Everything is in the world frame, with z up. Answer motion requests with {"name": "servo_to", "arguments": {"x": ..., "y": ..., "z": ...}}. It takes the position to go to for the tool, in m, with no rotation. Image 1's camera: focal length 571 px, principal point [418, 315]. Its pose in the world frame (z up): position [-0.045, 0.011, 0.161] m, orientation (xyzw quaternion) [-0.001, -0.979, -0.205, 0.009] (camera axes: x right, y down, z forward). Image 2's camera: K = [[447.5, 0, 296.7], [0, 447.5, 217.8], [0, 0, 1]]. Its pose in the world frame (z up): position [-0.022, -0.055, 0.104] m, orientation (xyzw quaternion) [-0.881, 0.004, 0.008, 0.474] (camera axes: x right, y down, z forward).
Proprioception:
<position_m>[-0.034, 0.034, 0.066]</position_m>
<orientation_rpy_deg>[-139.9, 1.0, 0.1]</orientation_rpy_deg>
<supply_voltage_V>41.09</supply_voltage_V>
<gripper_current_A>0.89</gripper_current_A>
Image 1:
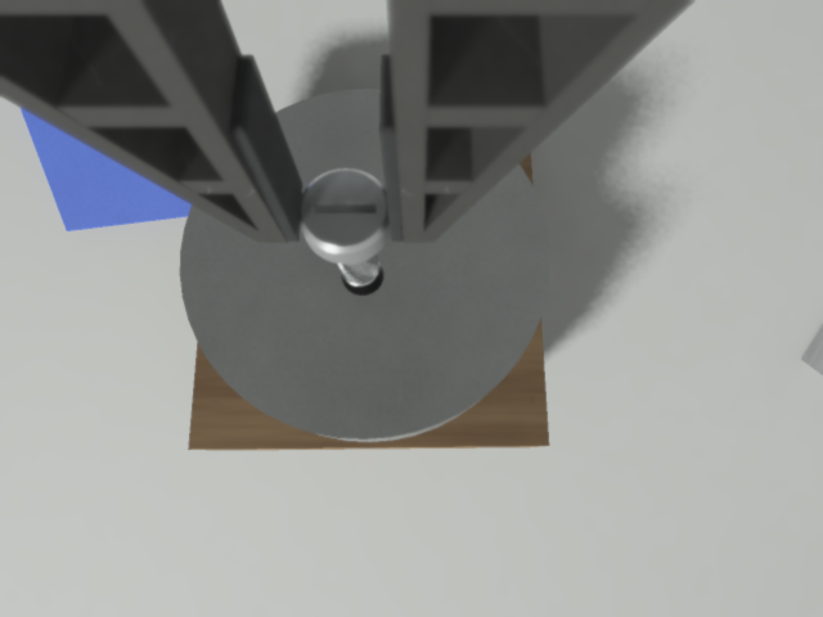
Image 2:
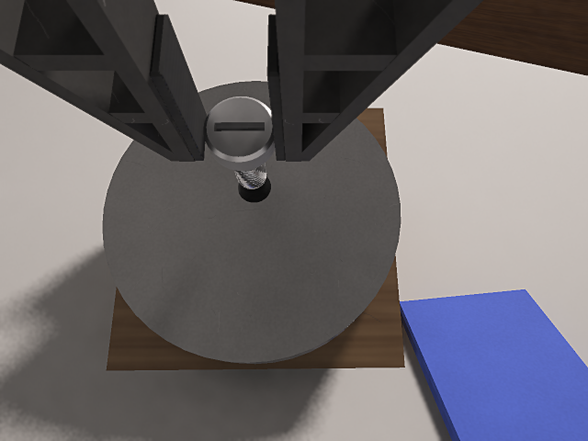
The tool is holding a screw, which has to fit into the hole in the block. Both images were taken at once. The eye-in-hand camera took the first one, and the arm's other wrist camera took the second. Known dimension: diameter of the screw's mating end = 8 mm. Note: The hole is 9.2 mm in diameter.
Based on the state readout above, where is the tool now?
[-0.034, 0.034, 0.066]

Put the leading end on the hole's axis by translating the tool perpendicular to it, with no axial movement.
{"name": "servo_to", "arguments": {"x": -0.034, "y": 0.034, "z": 0.066}}

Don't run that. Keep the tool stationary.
{"name": "servo_to", "arguments": {"x": -0.034, "y": 0.034, "z": 0.066}}
